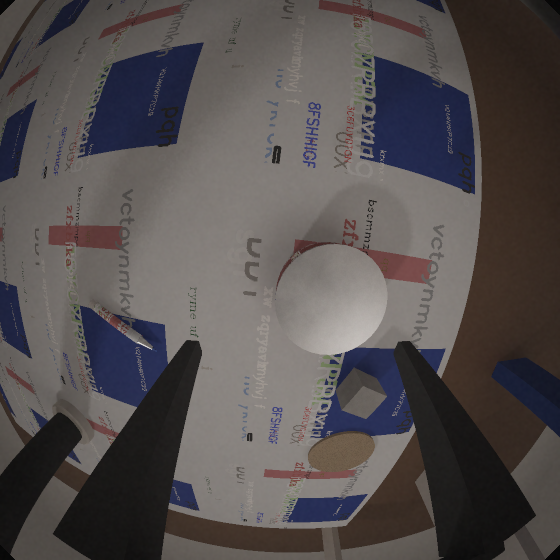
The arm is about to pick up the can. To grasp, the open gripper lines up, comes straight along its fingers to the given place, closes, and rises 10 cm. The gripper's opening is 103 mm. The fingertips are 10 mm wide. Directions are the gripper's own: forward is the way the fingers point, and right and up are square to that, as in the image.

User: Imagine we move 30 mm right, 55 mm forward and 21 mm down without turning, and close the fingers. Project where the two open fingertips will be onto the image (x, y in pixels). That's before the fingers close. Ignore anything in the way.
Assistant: (265, 312) and (397, 312)

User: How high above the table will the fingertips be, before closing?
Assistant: 33 mm

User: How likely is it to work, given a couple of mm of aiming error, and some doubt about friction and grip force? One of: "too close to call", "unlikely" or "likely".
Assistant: too close to call
